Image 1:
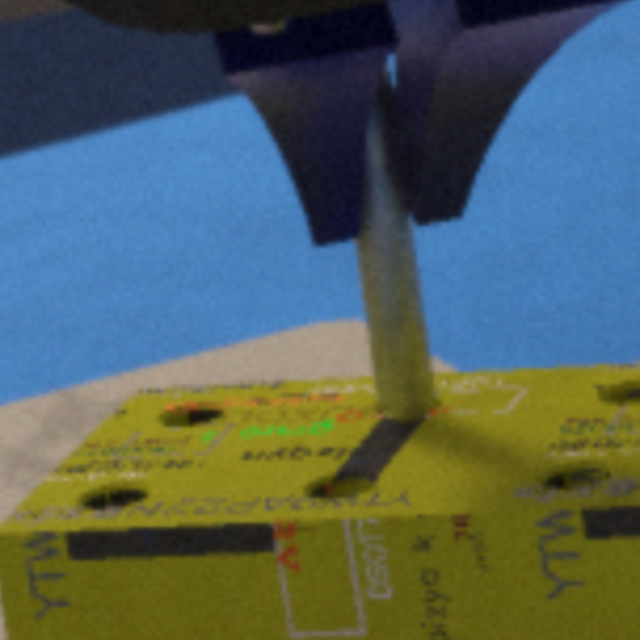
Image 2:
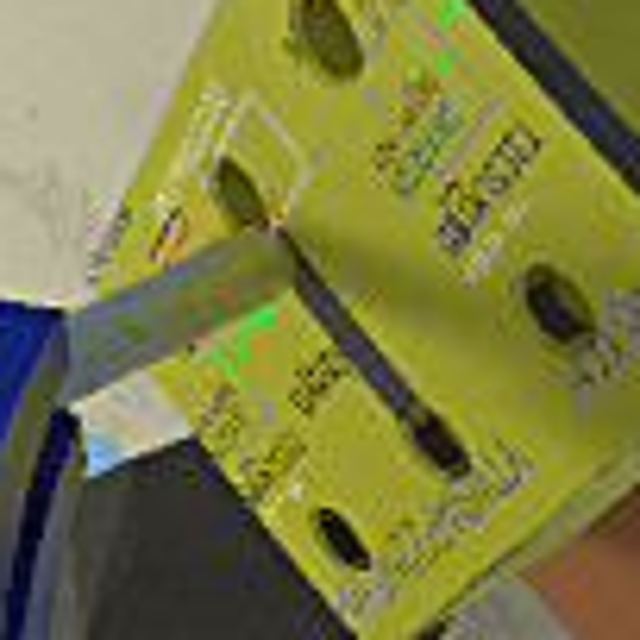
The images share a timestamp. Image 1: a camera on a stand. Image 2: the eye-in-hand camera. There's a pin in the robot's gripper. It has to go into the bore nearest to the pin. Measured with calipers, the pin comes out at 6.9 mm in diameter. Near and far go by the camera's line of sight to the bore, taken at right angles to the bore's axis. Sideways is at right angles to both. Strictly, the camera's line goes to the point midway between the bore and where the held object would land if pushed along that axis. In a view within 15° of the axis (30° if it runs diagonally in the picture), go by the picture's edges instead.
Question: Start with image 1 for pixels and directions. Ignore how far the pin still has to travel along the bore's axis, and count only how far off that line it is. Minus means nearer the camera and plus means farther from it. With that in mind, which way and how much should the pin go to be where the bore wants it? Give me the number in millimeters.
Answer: +7.0 mm

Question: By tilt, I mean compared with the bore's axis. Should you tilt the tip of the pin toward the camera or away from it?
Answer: toward

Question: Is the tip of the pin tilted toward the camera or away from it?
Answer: away
